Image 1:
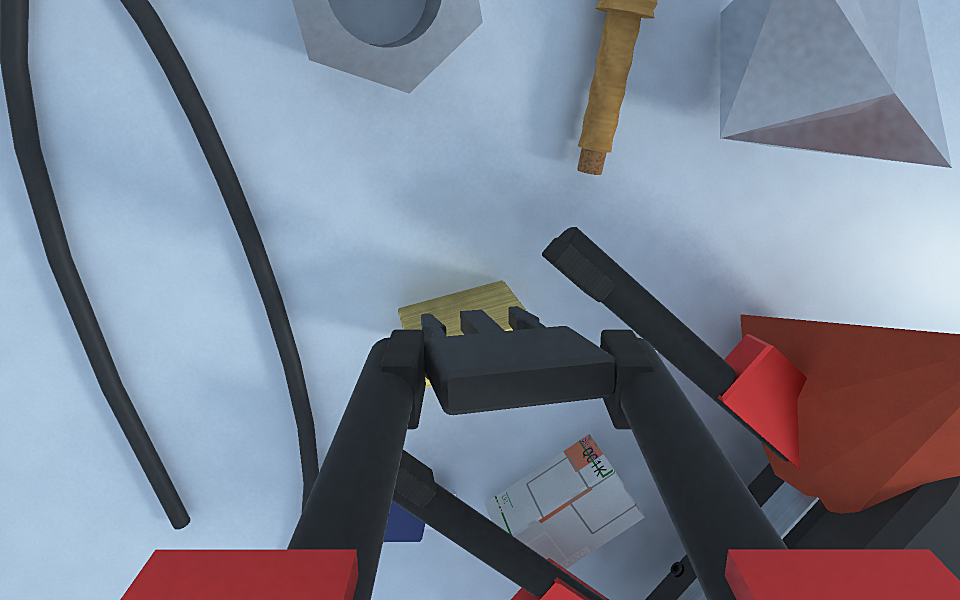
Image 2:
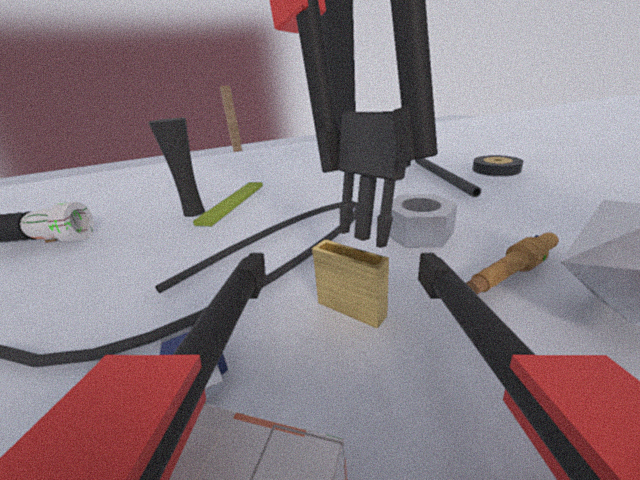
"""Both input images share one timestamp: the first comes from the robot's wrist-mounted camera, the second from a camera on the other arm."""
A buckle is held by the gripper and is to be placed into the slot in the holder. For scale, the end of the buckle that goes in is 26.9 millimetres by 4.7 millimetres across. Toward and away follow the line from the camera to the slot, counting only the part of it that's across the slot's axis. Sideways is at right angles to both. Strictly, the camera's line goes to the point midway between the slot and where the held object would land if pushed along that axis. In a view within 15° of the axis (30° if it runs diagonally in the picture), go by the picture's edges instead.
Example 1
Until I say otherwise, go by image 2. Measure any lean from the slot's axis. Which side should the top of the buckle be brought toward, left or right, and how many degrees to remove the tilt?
Left, 7.0°

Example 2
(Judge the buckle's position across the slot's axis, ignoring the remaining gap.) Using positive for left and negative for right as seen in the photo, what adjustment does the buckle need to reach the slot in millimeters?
+5.6 mm

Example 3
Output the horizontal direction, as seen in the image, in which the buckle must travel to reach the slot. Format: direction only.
left

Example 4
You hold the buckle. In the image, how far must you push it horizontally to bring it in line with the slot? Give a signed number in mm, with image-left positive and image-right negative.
+5.6 mm

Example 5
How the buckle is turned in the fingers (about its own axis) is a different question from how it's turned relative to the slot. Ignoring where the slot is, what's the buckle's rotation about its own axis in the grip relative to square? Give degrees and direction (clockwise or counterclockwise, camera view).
2.1° counterclockwise

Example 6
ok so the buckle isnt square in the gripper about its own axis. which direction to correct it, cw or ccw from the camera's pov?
cw

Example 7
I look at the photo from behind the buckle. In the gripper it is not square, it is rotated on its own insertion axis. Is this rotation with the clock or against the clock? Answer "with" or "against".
against

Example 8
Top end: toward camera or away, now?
away

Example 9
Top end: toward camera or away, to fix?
toward

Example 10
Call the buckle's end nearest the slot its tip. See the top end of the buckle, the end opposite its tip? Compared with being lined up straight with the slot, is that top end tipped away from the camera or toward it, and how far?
Away from the camera, 9.3 degrees.

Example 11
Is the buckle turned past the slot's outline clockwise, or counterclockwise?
clockwise

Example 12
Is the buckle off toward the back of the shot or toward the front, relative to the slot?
Toward the back
